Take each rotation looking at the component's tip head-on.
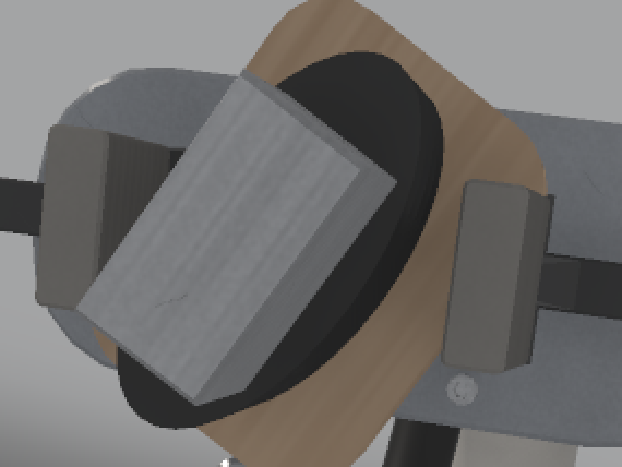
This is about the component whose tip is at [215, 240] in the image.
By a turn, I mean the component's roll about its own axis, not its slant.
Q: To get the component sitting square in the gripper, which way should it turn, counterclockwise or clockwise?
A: counterclockwise
